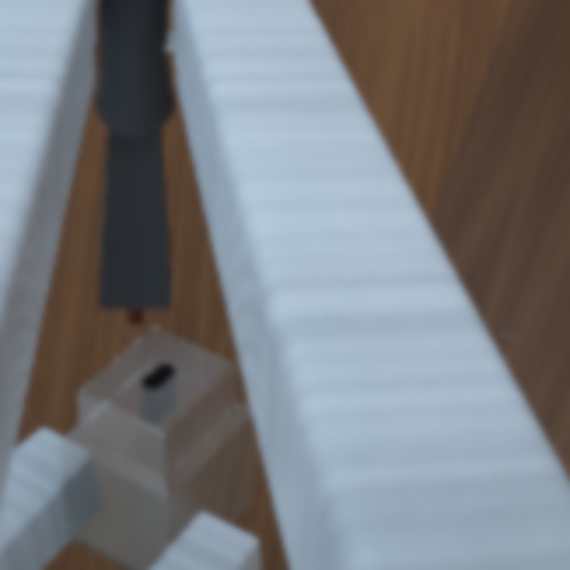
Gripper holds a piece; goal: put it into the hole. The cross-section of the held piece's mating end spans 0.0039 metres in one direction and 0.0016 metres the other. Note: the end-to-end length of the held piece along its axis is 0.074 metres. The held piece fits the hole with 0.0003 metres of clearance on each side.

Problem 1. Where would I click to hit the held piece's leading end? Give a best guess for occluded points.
[135, 312]
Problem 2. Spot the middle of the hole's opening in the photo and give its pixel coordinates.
[158, 376]
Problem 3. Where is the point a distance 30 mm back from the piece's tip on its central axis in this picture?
[134, 55]
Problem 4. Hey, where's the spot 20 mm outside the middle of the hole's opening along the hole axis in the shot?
[156, 225]
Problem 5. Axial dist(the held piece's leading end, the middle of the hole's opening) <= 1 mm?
No
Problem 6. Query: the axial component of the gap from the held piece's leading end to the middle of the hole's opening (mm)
9 mm
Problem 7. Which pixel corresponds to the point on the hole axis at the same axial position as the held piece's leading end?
[157, 313]
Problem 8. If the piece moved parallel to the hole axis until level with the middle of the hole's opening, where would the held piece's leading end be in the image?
[137, 376]
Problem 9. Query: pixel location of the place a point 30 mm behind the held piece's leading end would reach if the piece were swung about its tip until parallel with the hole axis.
[130, 56]
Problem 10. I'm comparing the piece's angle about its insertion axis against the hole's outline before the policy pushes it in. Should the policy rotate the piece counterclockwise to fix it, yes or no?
No.
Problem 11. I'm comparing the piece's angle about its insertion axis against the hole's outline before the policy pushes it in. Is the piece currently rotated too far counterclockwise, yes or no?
Yes.
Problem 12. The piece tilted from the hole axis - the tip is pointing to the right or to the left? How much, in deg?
Left, 0.7°
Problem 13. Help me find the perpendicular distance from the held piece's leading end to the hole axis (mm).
2 mm
